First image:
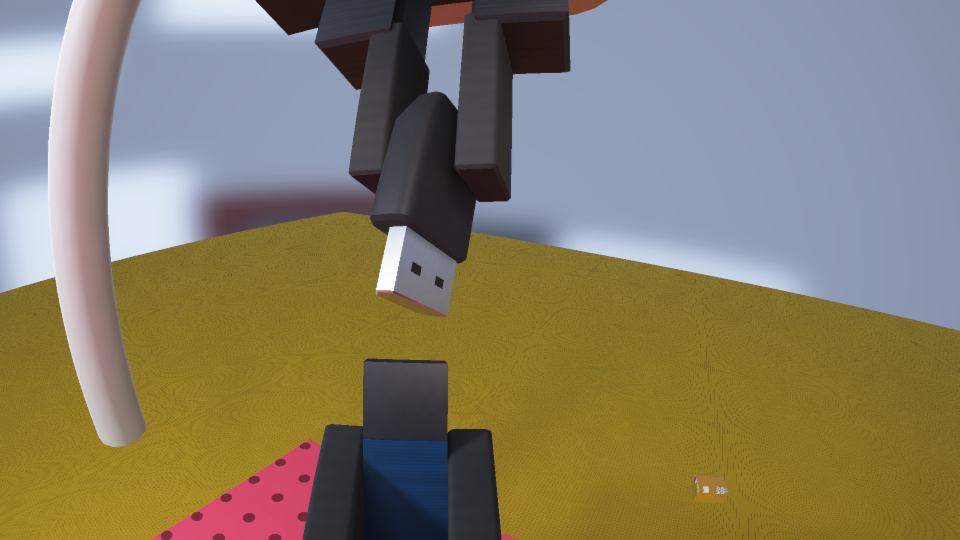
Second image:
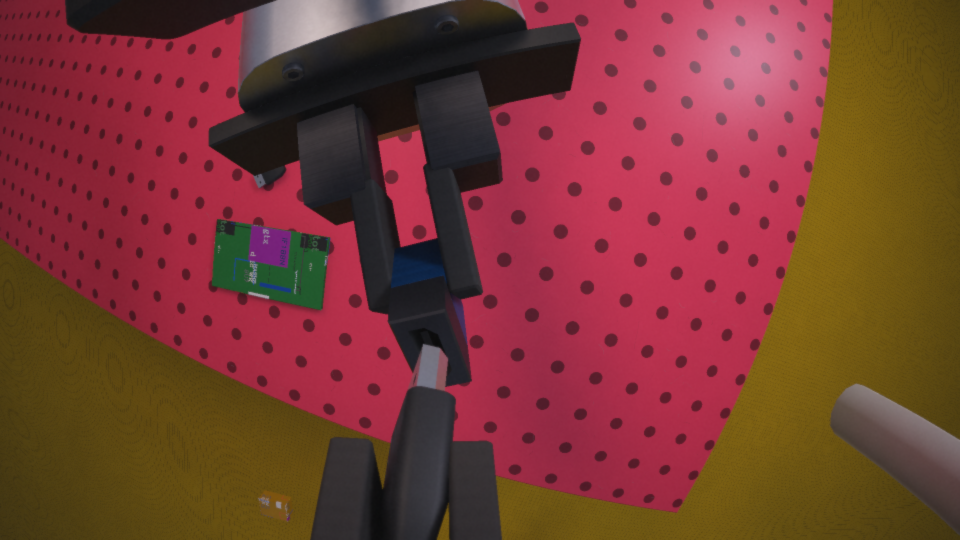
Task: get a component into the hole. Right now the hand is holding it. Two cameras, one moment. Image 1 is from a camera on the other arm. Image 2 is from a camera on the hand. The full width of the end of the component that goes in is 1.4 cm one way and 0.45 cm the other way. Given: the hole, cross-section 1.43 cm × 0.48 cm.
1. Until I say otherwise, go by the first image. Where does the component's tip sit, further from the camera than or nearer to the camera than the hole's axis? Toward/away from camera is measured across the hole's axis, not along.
Nearer
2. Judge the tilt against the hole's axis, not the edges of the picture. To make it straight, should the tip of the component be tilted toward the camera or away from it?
The tip should be tilted 2° away from the camera.
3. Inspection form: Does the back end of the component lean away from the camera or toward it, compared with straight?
The back end leans 2° away from the camera.
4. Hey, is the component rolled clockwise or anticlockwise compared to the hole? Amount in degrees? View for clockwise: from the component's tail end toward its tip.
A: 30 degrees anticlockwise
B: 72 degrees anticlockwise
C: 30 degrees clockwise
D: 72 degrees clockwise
C
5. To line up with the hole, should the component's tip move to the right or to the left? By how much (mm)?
Right, 0.5 mm
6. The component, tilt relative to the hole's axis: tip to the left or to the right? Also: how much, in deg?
Left, 9 degrees
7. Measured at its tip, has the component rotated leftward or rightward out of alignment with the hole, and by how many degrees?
Leftward, 9°
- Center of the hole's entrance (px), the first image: x=411, y=360
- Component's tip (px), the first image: x=409, y=305
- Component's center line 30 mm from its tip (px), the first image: x=446, y=123
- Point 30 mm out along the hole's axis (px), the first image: x=418, y=169
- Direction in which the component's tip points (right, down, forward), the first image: [-0.15, 0.95, -0.27]
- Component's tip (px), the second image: x=427, y=371
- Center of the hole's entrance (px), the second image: x=432, y=355
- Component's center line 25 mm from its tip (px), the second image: x=409, y=515
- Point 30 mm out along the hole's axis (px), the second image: x=439, y=505
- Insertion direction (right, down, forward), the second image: [-0.10, -0.58, 0.81]
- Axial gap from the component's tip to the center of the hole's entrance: 7.6 mm
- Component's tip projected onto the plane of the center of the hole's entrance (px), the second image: x=427, y=340
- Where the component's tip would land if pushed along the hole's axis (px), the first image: x=407, y=360
